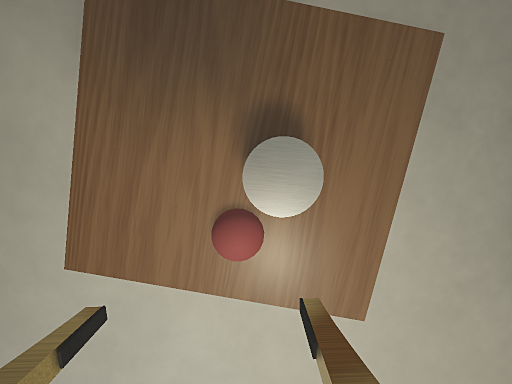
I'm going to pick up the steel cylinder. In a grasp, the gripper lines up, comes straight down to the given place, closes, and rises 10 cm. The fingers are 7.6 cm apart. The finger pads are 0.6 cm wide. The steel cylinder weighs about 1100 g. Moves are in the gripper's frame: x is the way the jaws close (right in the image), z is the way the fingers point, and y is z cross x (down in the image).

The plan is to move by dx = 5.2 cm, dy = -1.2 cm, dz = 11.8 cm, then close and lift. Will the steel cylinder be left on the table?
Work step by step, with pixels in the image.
Open fingertips: (247, 210) and (334, 206)
Their height above the table: 2.3 cm
Way in: clear.
The fingers overlap it by 2.9 cm from their tips.
They only catch its edge, so the first finger pushes it aside.
Answer: Yes
